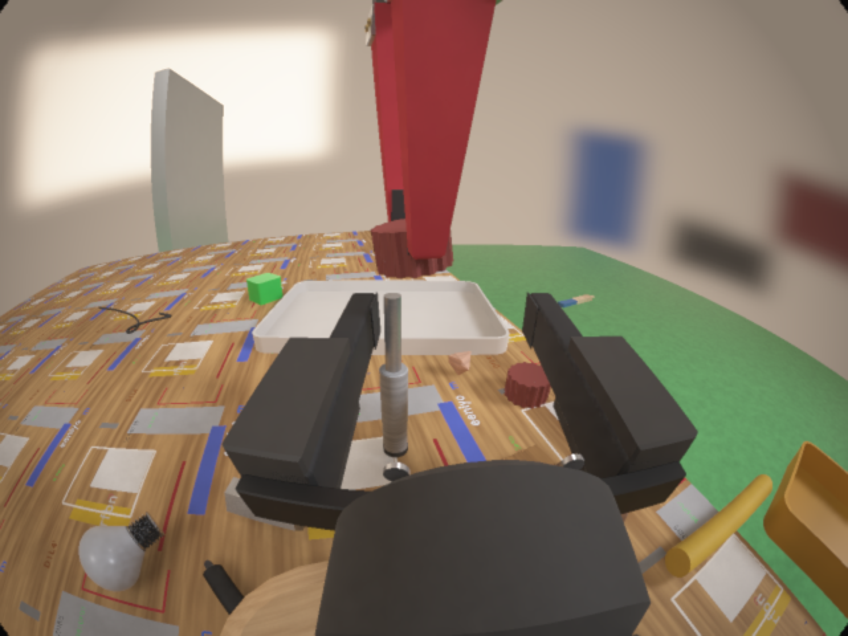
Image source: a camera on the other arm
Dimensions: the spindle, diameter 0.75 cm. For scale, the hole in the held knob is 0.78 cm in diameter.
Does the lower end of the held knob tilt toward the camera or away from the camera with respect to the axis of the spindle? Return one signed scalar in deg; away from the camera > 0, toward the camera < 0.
2

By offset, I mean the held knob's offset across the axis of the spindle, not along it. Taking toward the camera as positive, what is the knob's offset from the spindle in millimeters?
-5.2 mm

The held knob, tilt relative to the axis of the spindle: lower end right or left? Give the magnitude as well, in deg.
right, 8 deg

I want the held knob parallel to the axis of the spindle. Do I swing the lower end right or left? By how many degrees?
left, 8 deg

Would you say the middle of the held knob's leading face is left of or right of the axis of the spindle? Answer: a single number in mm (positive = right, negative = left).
9.3

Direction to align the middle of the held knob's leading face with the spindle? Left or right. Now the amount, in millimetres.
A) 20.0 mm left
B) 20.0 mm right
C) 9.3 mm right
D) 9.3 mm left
D

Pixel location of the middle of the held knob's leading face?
[415, 265]

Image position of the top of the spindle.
[392, 295]

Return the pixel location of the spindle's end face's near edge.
[392, 298]

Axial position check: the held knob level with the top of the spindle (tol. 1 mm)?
no

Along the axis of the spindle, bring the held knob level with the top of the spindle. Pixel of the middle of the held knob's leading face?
[414, 291]

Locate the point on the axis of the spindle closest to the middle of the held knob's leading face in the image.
[392, 268]
